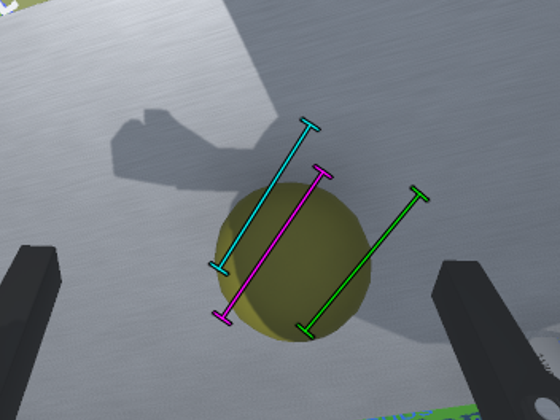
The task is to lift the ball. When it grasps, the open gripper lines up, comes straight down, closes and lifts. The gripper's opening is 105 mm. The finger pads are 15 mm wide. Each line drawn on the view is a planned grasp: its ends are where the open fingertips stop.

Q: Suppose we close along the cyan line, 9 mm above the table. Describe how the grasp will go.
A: It's held firmly, and lifts cleanly.
